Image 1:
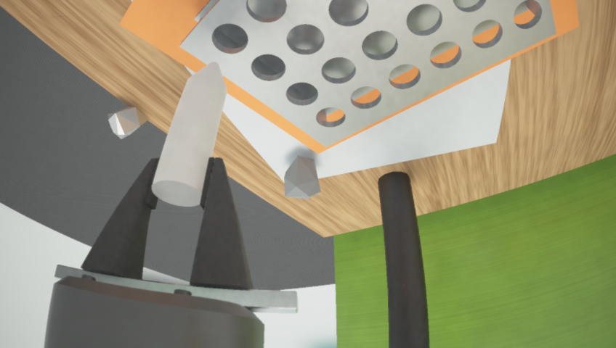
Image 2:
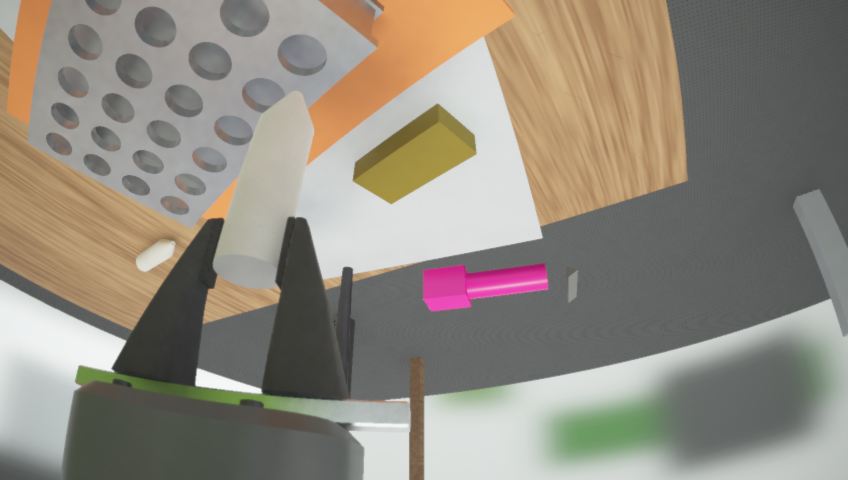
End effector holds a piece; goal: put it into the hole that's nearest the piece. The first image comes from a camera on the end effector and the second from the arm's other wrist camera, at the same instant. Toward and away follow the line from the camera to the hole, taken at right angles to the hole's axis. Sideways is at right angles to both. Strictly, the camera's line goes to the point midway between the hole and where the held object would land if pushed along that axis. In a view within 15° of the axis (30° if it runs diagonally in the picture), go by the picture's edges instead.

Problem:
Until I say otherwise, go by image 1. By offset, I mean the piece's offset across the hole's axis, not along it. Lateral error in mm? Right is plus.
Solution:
-3.7 mm
